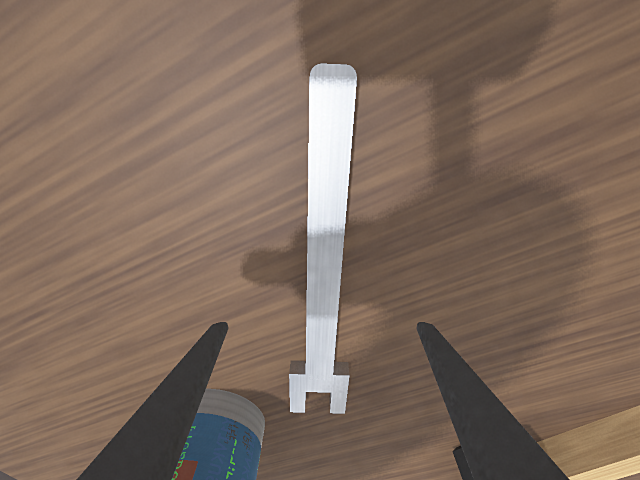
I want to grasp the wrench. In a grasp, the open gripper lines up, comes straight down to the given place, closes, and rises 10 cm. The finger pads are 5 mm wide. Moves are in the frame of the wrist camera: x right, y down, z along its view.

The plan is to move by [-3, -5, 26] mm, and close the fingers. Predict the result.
It's held firmly, and lifts cleanly.
